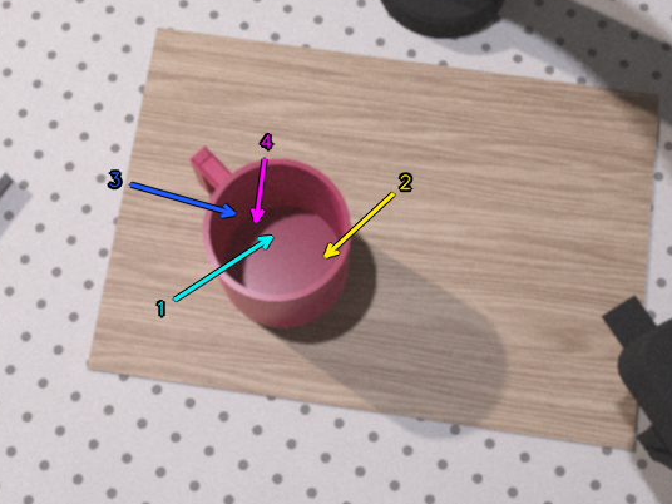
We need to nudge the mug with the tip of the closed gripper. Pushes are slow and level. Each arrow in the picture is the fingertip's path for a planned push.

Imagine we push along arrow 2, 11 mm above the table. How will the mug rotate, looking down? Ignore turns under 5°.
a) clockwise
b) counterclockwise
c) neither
a
